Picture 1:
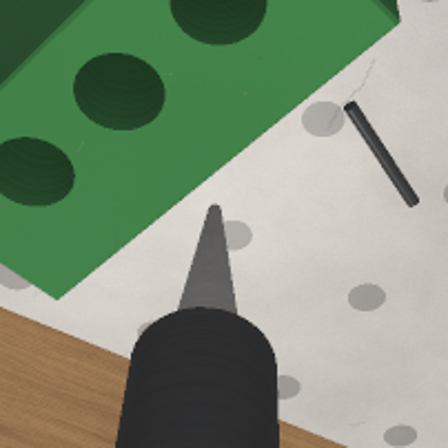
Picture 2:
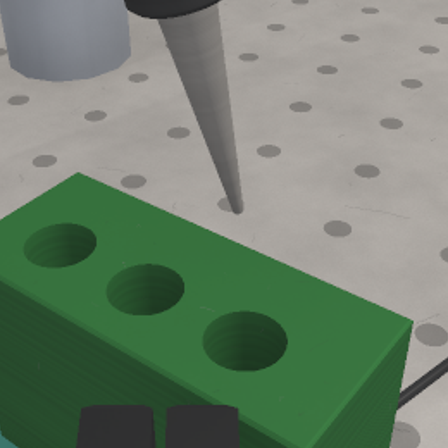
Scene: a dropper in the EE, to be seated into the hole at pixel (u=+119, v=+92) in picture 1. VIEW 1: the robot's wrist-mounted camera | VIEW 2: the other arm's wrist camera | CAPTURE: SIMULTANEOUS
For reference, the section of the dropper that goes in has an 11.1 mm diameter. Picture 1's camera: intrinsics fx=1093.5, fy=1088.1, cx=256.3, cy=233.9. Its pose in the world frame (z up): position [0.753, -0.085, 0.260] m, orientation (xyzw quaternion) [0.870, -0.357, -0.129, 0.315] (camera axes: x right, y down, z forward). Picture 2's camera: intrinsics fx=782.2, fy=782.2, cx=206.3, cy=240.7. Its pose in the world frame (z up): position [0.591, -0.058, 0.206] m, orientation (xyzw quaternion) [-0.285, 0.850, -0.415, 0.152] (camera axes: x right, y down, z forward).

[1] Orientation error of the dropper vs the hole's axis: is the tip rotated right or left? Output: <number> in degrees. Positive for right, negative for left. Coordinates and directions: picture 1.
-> 1

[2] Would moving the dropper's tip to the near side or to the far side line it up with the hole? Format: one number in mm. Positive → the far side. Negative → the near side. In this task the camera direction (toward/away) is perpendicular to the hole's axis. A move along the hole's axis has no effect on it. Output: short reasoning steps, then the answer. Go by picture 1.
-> Picture 1: tip at [214, 210], hole at [119, 92]
Picture 2: tip at [238, 211], hole at [145, 288]
Let g be the gap along the axis, d the offset away from picture 1's camera, and s the offset to the right in picture 1
s ≈ 17.7 mm
In picture 1 it looks 16.5 mm out along the axis: 0.55 g + 0.83 d - 0.08 s = 16.5
In picture 2 it looks 13.8 mm out along the axis: 0.76 g - 0.08 d + 0.65 s = 13.8
Solving: g = 4.9 mm, d = 18.3 mm
Answer: -18.3

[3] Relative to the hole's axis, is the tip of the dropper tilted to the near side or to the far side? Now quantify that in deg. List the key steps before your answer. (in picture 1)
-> Tip at [214, 210]
50 mm back along its center line: [202, 382]
If it were straight, that would be at [203, 440]
The difference has a component of 50.9 px to the near side
At about 5.01 px/mm, that's 50.9 / 5.01 = 10.2 mm
Its rear end leans asin(10.2 / 50) = 12° that way, so its tip points to the far side
Answer: 12 degrees to the far side

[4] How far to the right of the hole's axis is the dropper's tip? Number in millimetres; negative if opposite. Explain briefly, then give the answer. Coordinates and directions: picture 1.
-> Tip at [214, 210], hole at [119, 92]
Gap along the axis ≈ 5.1 mm
Pushed straight in, it lands at [215, 191]
Its miss has a component of 106.1 px right
Scale that way ≈ 5.99 px/mm
Offset = 106.1 / 5.99 = 17.7 mm
Answer: 17.7
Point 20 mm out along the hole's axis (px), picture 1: [106, 165]
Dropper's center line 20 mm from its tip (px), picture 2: [217, 127]
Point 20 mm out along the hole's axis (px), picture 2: [137, 201]
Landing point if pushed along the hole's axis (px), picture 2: [238, 231]

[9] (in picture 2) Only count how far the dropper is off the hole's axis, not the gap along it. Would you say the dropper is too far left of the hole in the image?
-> No

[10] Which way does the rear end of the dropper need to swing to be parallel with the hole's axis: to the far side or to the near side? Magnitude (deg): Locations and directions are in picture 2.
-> 1 degree to the far side
